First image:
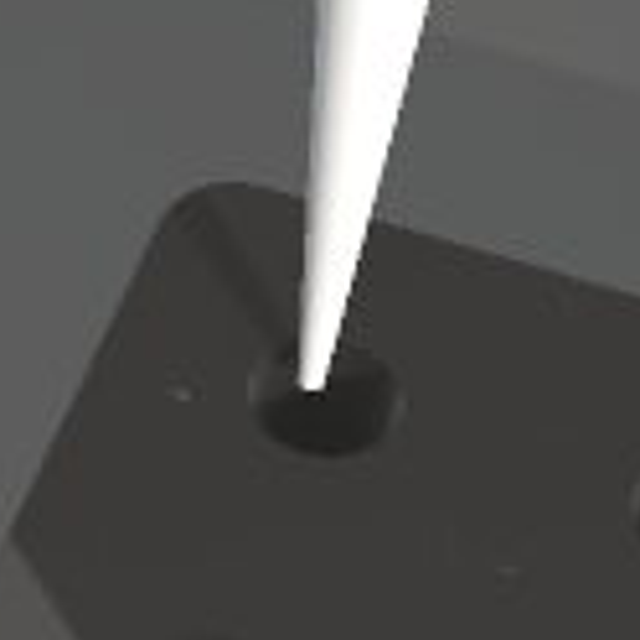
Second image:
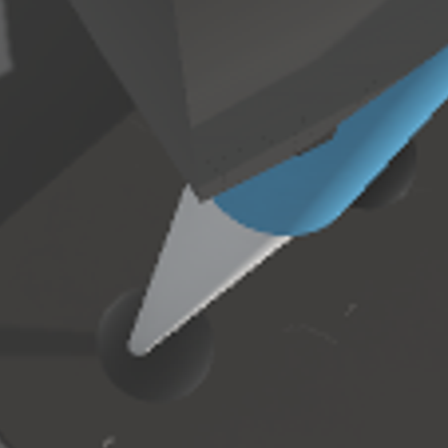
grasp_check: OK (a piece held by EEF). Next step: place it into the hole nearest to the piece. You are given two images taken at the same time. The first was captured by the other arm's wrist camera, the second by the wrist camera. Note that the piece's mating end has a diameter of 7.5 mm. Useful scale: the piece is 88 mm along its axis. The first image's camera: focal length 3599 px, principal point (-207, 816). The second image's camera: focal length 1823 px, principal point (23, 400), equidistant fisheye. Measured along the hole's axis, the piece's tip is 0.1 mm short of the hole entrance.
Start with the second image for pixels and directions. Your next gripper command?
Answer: Move the piece 0.0013 m right. Then push it straight in.
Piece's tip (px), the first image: (310, 380)
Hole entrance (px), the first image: (324, 396)
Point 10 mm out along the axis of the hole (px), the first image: (344, 278)
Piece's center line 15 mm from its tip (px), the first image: (340, 198)
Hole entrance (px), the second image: (155, 343)
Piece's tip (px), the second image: (138, 345)
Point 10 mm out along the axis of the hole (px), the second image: (179, 311)
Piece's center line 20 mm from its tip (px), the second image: (188, 276)
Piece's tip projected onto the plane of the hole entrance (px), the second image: (138, 345)
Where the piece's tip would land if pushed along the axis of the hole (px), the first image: (310, 382)
